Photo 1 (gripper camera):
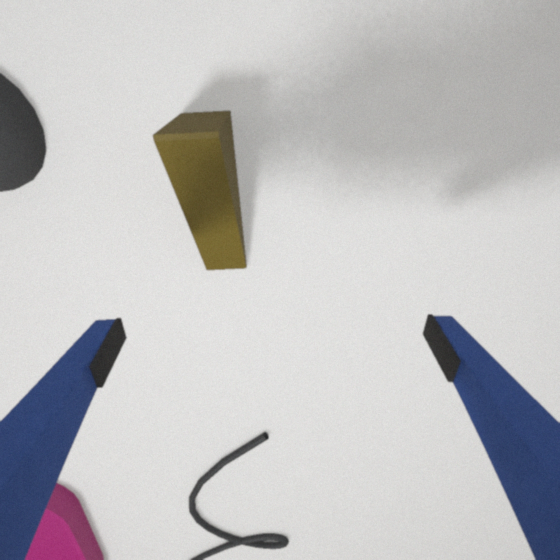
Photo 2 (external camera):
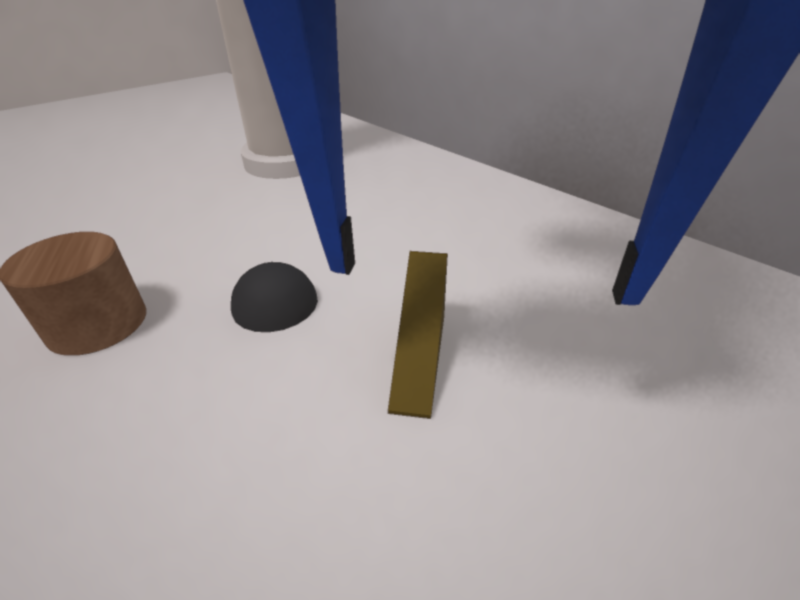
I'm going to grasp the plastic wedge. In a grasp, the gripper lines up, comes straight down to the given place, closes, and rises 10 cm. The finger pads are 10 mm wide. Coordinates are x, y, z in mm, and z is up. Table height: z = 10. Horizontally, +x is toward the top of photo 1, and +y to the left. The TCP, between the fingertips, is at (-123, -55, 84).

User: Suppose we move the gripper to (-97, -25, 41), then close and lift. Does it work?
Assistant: No.

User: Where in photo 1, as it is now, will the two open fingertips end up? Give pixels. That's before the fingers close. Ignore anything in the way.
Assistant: (71, 215) and (330, 214)

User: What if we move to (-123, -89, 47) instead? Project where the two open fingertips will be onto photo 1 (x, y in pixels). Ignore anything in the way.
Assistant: (228, 273) and (469, 271)

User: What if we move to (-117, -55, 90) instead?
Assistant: (114, 324) and (434, 321)

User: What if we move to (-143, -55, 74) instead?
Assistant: (143, 351) and (406, 347)

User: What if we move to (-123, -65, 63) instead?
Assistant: (165, 294) and (430, 291)

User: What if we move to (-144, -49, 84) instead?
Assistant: (120, 370) and (397, 366)

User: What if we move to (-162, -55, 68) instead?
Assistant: (155, 373) and (394, 369)
